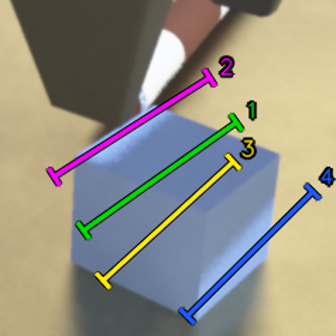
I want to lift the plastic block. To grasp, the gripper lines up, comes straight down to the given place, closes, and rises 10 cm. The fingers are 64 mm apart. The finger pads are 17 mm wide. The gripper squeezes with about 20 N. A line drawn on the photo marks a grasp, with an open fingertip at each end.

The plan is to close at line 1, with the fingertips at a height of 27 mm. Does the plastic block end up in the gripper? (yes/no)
yes
